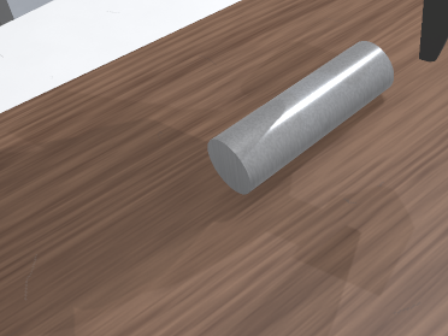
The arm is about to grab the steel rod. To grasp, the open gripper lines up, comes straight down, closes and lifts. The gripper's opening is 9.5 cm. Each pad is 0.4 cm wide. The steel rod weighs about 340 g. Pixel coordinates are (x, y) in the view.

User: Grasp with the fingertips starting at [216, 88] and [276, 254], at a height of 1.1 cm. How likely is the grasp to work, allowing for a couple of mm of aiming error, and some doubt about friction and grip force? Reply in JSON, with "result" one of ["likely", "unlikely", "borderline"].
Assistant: {"result": "borderline"}
